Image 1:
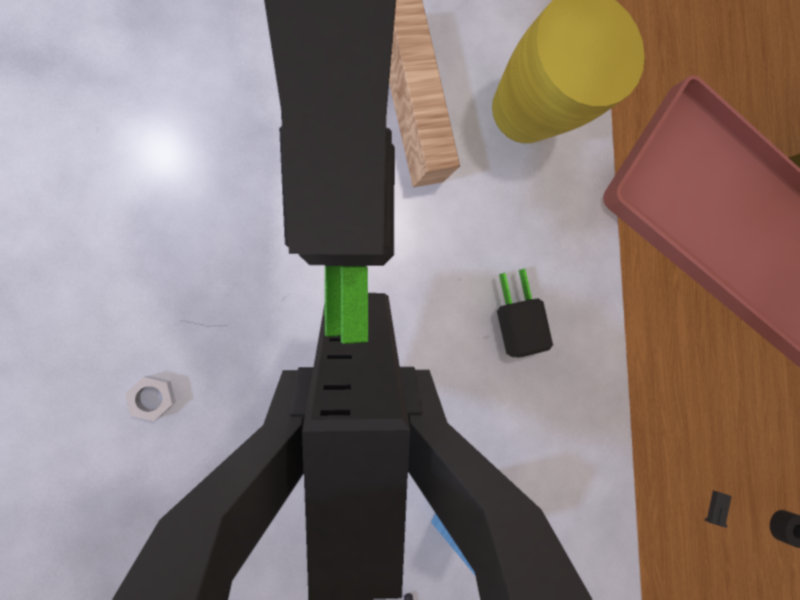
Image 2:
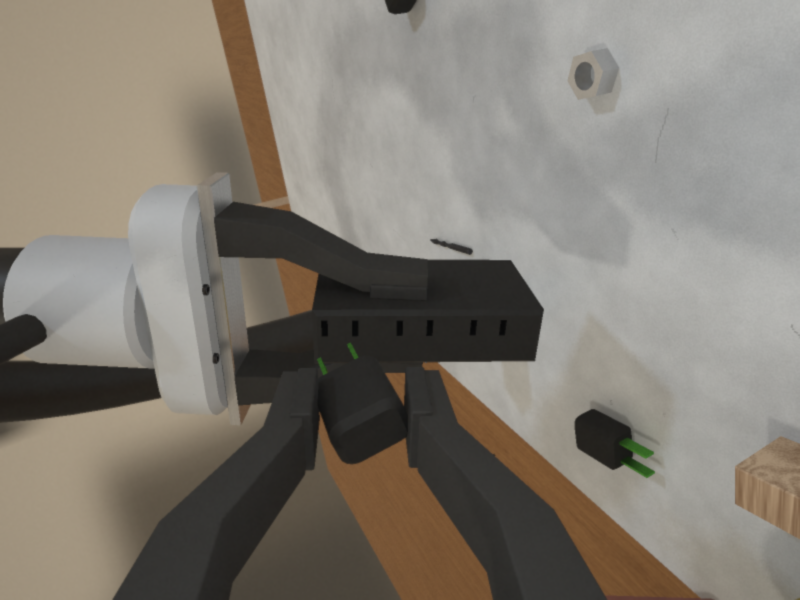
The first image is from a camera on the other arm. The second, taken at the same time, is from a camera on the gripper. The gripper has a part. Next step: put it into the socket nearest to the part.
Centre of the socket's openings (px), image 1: (336, 399)
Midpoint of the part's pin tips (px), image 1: (345, 339)
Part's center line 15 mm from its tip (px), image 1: (345, 279)
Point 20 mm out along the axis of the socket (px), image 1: (335, 329)
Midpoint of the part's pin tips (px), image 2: (336, 356)
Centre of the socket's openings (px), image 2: (339, 328)
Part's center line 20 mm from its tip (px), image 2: (349, 384)
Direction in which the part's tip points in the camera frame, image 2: [-0.34, -0.42, 0.84]
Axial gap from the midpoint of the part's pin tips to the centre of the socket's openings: 17.5 mm
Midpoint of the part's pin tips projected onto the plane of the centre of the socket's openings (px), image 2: (338, 333)
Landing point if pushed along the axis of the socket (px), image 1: (345, 400)
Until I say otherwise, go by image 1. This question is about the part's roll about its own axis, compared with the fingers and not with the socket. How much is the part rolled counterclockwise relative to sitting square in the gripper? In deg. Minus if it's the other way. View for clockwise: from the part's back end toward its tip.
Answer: 21
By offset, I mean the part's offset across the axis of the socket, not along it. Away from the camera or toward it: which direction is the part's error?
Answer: Toward the camera.
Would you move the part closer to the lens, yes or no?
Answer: No
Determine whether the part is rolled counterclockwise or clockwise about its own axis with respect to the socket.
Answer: Counterclockwise
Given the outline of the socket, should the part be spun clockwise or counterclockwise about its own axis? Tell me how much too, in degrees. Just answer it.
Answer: 21 deg clockwise
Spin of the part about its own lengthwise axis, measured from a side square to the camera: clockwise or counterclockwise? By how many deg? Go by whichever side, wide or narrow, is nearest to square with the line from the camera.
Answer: 20 deg counterclockwise
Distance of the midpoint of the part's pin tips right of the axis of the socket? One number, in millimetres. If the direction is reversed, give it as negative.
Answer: 2.5
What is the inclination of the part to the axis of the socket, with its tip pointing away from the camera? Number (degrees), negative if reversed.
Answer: -16
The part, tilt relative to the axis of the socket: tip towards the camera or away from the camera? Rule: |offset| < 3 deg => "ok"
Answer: Towards
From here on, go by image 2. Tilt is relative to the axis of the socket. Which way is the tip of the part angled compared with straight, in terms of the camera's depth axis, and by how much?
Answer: Away from the camera, 2°
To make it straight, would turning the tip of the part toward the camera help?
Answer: Yes
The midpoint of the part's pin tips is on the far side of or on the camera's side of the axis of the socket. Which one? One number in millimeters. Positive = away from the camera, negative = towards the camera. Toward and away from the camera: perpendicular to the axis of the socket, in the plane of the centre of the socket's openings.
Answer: 2.5
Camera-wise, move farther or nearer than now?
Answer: Nearer
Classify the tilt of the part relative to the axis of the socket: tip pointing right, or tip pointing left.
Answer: Left
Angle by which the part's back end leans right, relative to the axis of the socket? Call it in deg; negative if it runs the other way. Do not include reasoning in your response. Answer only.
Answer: 16
